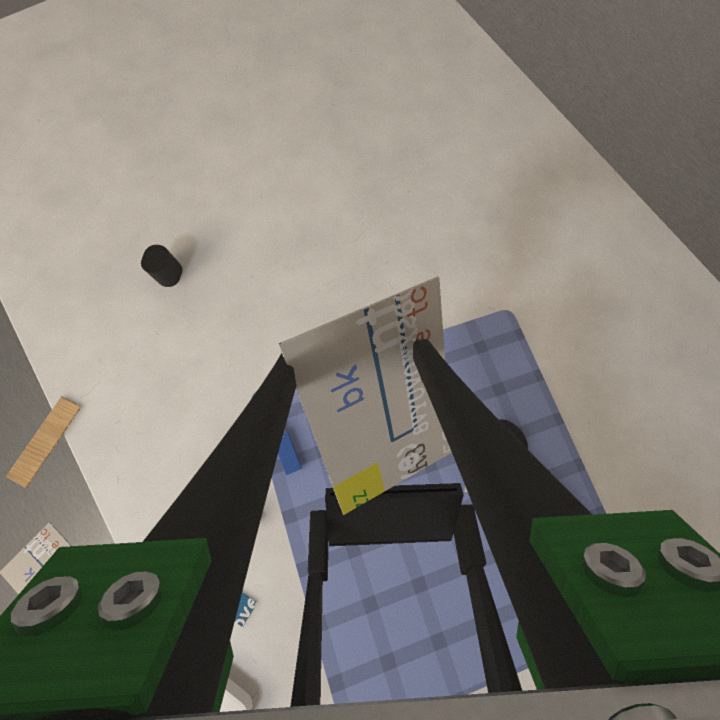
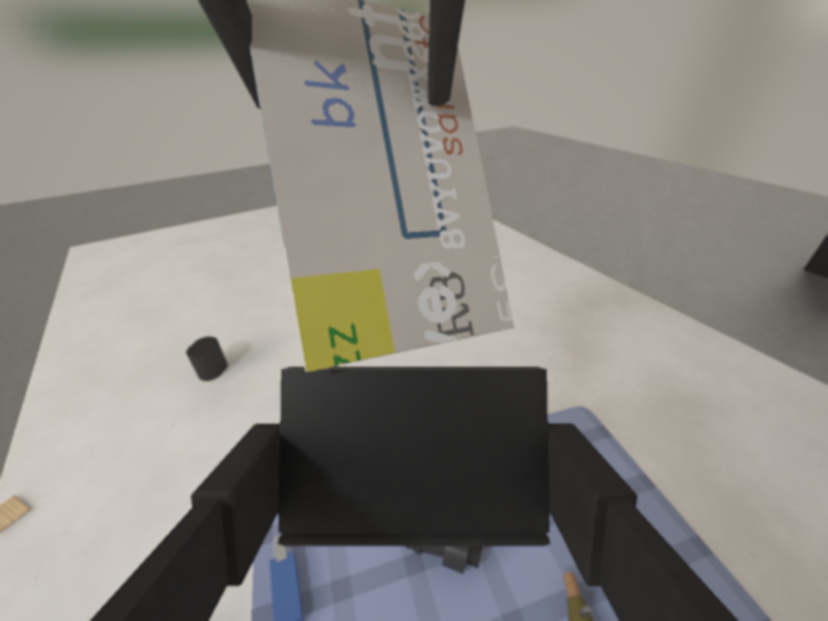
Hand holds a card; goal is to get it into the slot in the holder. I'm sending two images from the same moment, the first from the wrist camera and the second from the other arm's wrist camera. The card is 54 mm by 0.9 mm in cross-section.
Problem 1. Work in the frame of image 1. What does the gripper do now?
Tilt the card's rear end 10° right, pivoting on its tip. Roll it 25° clockwise, as seen from its rear end. Move the card 1.9 mm left and 1.8 mm to the near side. Then slide it straight in.
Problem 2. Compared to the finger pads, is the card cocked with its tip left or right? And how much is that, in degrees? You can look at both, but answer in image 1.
right, 9°
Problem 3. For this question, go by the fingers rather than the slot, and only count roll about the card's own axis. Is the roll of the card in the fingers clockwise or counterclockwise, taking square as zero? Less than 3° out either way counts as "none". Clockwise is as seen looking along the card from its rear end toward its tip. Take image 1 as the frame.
counterclockwise
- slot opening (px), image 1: (394, 491)
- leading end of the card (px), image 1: (399, 481)
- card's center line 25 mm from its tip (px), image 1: (391, 443)
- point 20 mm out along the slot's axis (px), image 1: (396, 461)
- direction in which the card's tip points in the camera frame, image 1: [0.18, 0.78, 0.59]
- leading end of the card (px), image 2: (423, 347)
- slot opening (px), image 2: (414, 367)
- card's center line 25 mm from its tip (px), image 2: (403, 243)
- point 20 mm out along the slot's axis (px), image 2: (414, 280)
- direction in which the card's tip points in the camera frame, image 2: [0.18, 0.98, -0.05]
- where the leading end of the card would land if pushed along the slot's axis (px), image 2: (423, 367)
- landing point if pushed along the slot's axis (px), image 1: (398, 488)
